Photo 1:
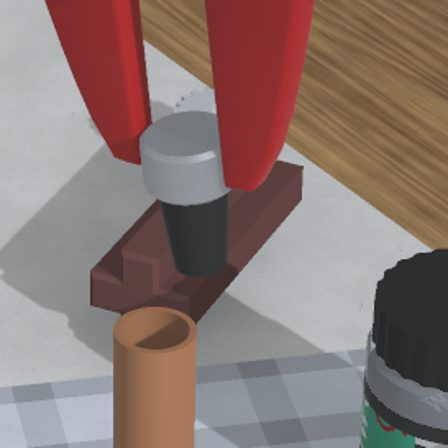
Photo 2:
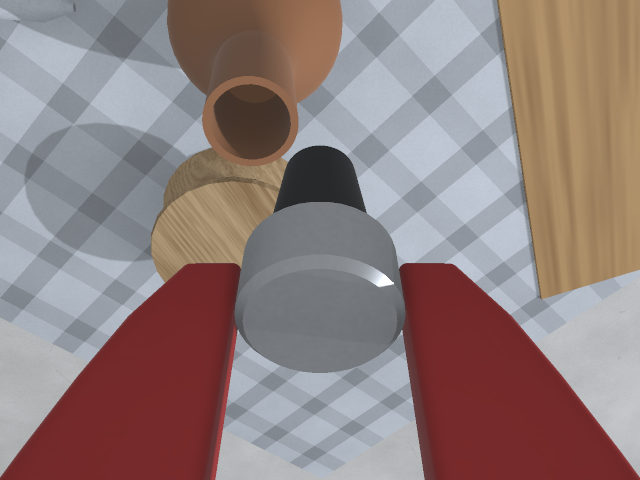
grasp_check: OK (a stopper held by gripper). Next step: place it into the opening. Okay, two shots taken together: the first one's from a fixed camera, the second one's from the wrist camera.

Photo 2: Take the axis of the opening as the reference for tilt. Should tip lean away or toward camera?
away

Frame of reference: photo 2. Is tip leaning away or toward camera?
toward

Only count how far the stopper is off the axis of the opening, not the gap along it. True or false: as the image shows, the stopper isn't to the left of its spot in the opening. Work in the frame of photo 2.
True

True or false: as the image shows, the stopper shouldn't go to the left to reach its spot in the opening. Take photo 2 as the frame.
False

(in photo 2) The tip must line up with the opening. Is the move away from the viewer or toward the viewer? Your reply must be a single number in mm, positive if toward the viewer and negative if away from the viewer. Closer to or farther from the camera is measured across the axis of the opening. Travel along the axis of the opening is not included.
+0.3

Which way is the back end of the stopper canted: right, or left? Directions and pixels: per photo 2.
It's canted left.

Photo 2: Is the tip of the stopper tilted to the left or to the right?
The tip is tilted to the right.
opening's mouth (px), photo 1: (155, 329)
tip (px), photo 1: (200, 261)
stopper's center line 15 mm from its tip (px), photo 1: (194, 197)
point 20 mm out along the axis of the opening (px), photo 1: (156, 246)
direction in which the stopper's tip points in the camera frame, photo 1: [0.13, 0.78, 0.61]
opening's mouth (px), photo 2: (250, 123)
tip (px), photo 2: (319, 176)
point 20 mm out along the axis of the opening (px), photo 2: (247, 177)
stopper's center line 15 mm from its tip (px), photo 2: (319, 240)
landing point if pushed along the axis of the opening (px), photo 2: (310, 122)
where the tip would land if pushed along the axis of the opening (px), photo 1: (198, 346)

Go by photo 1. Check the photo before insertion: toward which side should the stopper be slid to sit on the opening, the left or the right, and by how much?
The left, 9.0 mm
